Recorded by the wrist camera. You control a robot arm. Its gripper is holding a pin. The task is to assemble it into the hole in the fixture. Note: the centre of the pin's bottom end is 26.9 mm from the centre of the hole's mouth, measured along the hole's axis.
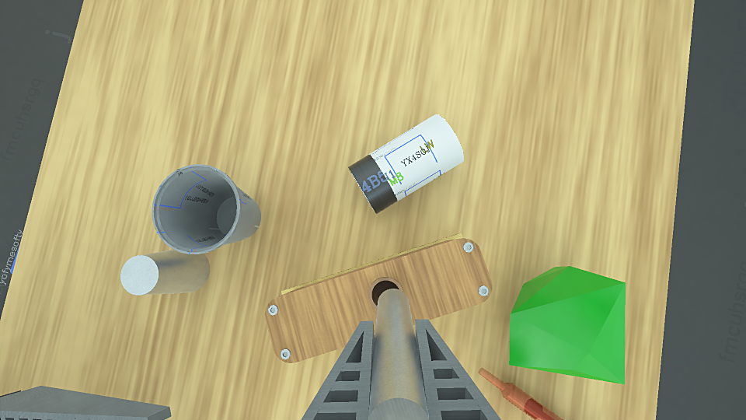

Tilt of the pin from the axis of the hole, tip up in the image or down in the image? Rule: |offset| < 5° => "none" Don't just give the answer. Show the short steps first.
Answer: Tip at (393, 304)
50 mm back along its center line: (396, 365)
If it were straight, that would be at (394, 331)
The difference has a component of 35.0 px down in the image
At about 3.69 px/mm, that's 35.0 / 3.69 = 9.5 mm
Its rear end leans asin(9.5 / 50) = 11° that way, so its tip points up in the image
=> Up
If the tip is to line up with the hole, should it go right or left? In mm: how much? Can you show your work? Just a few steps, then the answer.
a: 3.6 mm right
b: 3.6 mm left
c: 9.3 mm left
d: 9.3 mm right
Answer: Tip at (393, 304), hole at (385, 294)
Gap along the axis ≈ 26.9 mm
Pushed straight in, it lands at (393, 295)
Its miss has a component of 7.3 px right
Scale that way ≈ 2.04 px/mm
Offset = 7.3 / 2.04 = 3.6 mm
=> b
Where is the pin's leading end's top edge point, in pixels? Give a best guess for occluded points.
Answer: (393, 288)
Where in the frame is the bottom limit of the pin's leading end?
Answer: (393, 319)
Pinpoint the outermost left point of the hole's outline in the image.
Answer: (371, 294)
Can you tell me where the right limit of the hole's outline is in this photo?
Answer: (400, 294)
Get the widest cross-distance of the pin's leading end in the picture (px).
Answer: 32 px
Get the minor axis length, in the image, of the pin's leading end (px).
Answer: 31 px
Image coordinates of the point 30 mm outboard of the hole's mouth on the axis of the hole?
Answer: (384, 304)
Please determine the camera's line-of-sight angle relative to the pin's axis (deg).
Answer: 19°
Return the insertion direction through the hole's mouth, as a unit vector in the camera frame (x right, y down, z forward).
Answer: [0.05, 0.10, 0.99]
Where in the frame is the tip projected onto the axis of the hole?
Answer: (384, 303)
